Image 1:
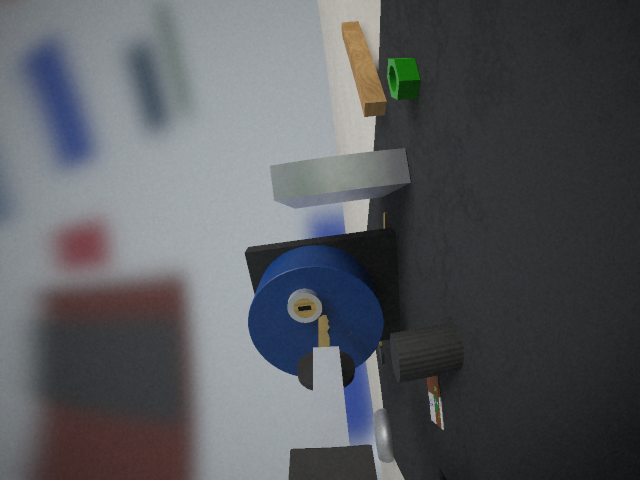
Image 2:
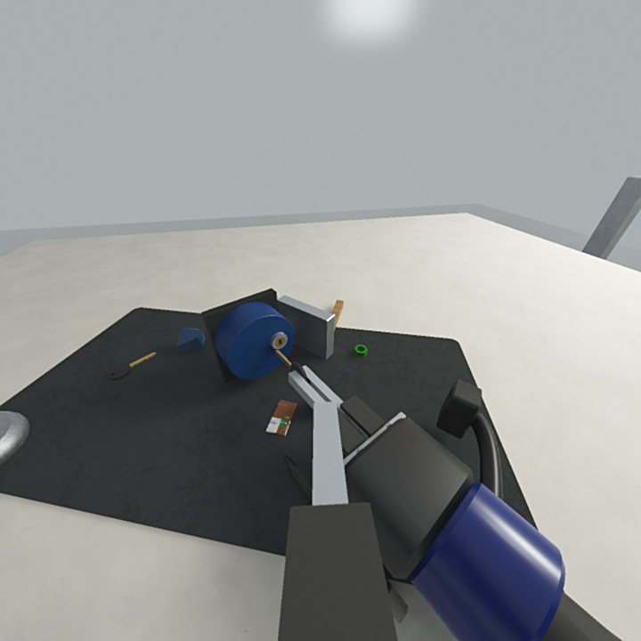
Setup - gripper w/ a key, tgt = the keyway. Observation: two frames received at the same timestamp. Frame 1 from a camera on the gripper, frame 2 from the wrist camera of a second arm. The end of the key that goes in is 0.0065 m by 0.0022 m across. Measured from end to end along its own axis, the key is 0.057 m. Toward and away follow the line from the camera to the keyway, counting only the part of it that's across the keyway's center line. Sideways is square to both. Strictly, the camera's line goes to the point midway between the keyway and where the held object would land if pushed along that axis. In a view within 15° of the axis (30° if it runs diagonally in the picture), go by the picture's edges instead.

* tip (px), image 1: (324, 316)
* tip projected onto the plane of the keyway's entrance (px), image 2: (275, 351)
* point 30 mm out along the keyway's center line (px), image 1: (302, 340)
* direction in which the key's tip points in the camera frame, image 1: [0.00, -0.31, 0.95]

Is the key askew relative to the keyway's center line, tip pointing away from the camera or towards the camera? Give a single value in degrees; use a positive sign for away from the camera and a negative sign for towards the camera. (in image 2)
0.0
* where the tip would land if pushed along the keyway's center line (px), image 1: (324, 316)

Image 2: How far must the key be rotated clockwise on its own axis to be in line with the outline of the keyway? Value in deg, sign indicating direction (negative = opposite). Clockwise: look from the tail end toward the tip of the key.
-5.0
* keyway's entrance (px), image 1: (304, 308)
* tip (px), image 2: (275, 351)
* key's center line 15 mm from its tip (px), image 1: (325, 331)
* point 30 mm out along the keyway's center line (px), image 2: (295, 356)

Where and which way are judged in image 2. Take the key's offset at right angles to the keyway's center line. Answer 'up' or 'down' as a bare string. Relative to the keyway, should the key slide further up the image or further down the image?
up
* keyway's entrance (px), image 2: (280, 341)
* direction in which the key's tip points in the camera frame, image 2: [-0.63, -0.46, 0.63]

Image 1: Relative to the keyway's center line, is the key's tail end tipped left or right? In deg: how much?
0.0°

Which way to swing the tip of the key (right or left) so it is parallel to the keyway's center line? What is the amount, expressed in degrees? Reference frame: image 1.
0.0°

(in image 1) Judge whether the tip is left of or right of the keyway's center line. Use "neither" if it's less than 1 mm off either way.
right

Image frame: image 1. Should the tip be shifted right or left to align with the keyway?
left
